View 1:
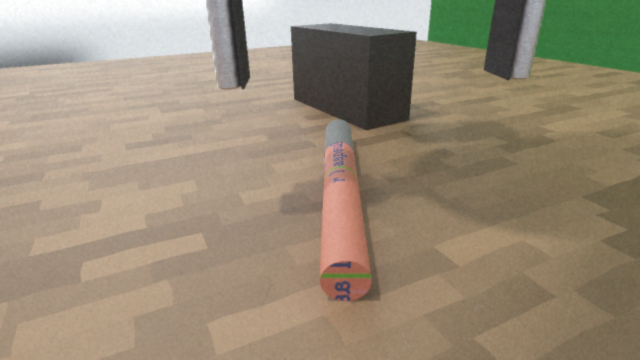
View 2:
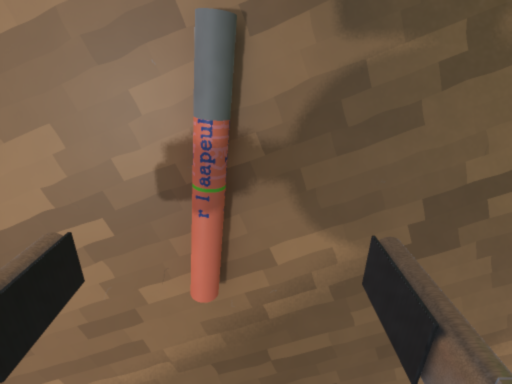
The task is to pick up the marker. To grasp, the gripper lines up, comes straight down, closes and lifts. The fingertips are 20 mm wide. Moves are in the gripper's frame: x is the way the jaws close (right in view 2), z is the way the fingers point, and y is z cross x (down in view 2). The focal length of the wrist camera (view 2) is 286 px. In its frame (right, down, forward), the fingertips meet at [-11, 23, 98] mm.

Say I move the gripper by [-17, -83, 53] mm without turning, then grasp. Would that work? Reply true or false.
true

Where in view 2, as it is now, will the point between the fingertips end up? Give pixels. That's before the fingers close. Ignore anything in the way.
[187, 3]

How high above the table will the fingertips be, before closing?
5 mm

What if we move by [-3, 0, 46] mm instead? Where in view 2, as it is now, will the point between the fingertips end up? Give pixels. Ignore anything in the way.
[226, 201]

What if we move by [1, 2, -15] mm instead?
[221, 293]

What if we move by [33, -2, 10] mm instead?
[315, 238]

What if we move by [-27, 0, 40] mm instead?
[174, 206]

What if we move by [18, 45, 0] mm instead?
[271, 352]

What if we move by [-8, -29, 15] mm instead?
[200, 164]

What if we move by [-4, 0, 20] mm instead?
[218, 228]

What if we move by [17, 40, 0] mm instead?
[270, 342]
